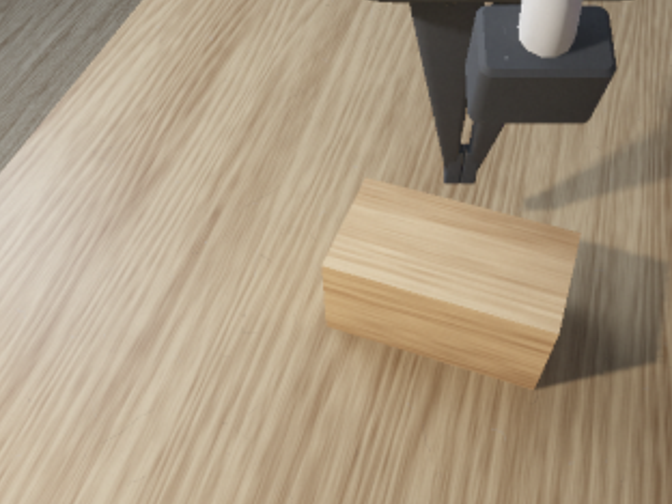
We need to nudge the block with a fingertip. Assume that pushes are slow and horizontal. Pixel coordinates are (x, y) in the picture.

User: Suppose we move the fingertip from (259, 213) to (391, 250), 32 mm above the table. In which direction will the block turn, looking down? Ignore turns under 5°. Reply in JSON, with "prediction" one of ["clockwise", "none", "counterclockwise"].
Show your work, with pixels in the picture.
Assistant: In the picture, it goes mostly right.
The center of mass is at (447, 281). Projected to the push's height, it's at (450, 270).
The push's line passes through the center of mass.
Pushing right, through the center of mass, slides it with almost no turn.
Answer: {"prediction": "none"}
